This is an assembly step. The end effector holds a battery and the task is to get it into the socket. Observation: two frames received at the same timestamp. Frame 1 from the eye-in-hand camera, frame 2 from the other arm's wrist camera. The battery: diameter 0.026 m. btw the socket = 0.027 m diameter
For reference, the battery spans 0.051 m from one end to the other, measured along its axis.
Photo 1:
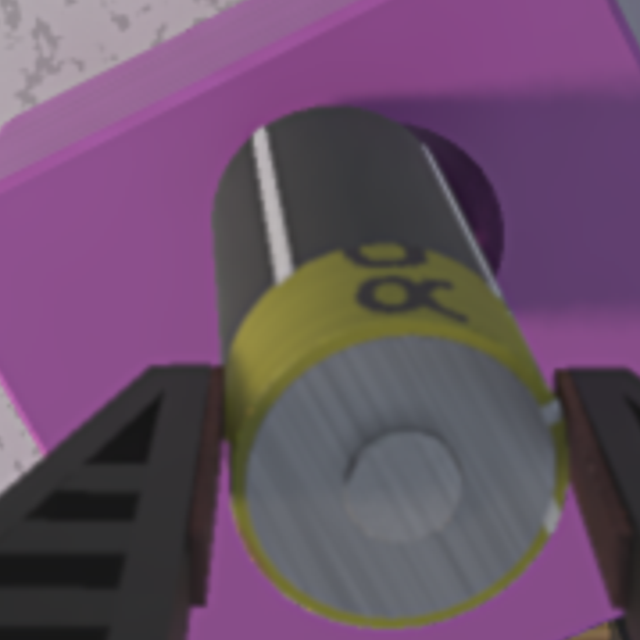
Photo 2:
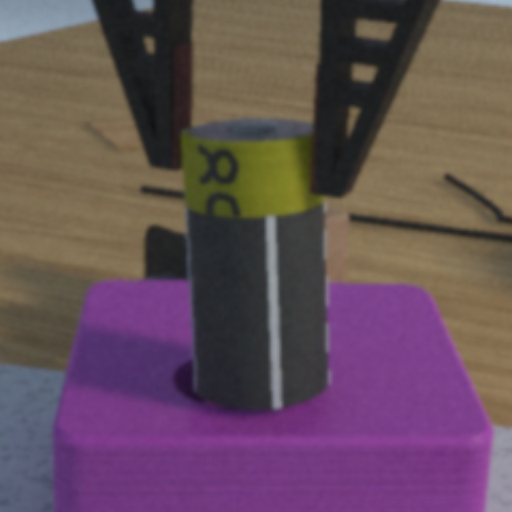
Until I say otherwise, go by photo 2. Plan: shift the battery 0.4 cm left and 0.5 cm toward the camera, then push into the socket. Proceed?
No. That move goes the wrong way. Tilt the battery's rear end 4° right and 4° toward the camera, pivoting on its tip. Shift the battery 0.4 cm left and 0.5 cm away from the camera. Then slide it straight in.
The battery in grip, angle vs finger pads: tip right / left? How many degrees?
right, 5°
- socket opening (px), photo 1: (382, 238)
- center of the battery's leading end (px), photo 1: (330, 217)
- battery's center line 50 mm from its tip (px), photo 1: (402, 480)
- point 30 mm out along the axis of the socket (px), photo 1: (400, 365)
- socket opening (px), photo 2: (241, 378)
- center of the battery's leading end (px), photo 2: (262, 384)
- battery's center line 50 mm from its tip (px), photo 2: (252, 129)
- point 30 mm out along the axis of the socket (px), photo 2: (246, 234)
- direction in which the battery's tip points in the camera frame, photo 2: [0.02, 0.96, 0.26]
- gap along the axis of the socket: 0.1 cm
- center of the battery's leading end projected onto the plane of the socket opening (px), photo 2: (262, 390)
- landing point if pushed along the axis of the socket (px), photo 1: (329, 213)
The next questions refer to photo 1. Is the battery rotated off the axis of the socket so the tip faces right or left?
left
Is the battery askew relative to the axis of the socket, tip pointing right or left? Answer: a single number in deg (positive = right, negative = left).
-5
